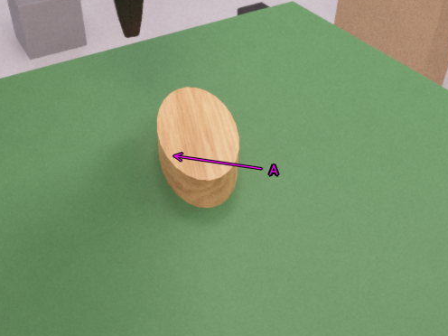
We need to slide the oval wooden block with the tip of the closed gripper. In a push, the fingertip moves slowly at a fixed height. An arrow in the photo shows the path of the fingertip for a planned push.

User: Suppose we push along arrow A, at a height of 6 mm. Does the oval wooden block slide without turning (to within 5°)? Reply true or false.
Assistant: false
